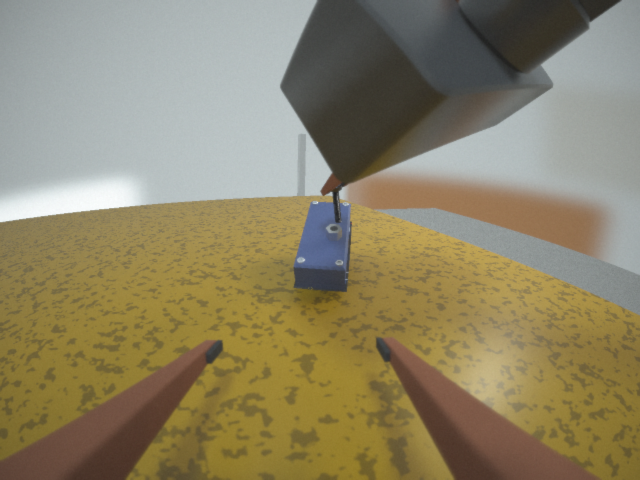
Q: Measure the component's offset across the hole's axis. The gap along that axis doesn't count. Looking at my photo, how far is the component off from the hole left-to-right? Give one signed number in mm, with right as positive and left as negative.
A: +4 mm
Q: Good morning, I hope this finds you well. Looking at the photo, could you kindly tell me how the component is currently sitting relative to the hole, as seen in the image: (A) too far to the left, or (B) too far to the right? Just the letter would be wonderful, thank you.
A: B
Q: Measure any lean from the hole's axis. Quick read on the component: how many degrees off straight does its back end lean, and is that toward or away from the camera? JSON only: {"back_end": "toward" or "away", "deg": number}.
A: {"back_end": "away", "deg": 5}
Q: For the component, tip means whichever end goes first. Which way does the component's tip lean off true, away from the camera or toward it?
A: Toward
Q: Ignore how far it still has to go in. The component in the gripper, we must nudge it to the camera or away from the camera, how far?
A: To the camera, 8 mm.
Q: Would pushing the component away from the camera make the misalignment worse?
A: Yes
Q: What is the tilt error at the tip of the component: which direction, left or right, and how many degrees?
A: Right, 5°
